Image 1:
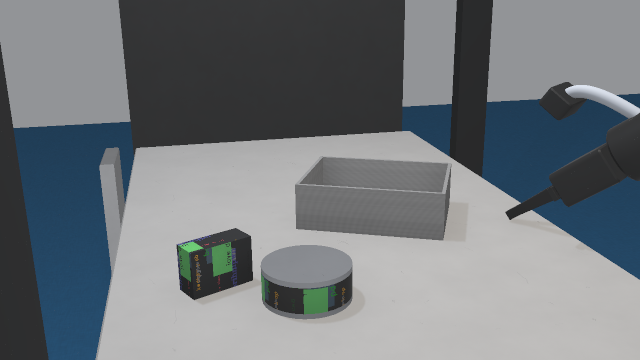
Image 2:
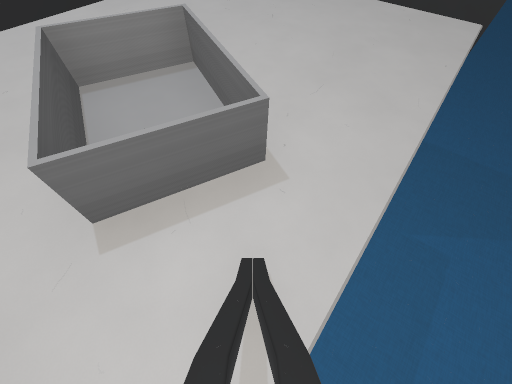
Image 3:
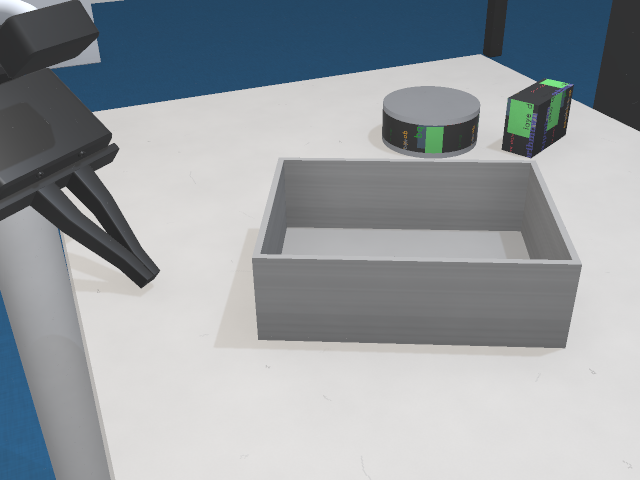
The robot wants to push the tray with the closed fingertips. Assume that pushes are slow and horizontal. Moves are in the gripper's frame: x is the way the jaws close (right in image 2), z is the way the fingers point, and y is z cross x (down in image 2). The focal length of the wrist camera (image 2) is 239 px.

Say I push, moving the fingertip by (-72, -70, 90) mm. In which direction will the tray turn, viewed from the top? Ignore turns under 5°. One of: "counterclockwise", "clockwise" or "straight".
straight

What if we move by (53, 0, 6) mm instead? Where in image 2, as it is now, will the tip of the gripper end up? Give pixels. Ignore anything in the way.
(343, 260)

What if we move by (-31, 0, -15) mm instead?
(189, 284)
